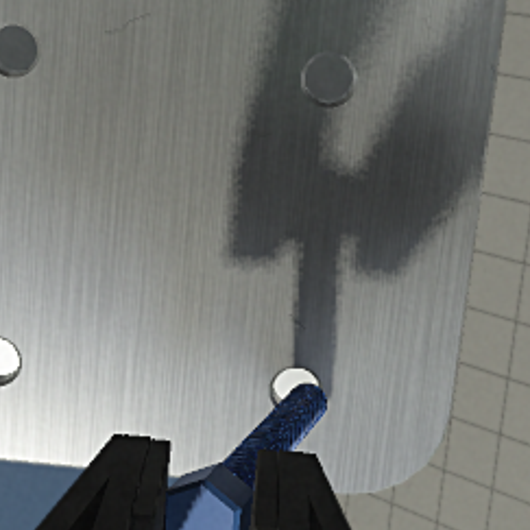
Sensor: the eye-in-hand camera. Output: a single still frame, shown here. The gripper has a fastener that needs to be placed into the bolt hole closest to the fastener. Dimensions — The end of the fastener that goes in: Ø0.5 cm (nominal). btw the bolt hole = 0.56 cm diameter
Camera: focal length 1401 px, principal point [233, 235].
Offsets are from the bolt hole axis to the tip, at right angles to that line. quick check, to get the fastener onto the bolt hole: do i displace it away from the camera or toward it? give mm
toward the camera, 1 mm
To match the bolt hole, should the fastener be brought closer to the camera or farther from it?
Closer
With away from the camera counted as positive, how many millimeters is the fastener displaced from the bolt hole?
1 mm
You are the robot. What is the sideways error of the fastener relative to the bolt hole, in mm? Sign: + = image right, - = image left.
+2 mm
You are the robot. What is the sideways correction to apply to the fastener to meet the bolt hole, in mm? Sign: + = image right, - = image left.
-2 mm
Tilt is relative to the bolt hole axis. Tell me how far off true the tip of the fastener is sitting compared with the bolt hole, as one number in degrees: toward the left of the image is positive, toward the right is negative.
-17°
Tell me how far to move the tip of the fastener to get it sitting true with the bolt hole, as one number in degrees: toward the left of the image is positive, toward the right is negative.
17°
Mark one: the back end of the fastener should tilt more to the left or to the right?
right
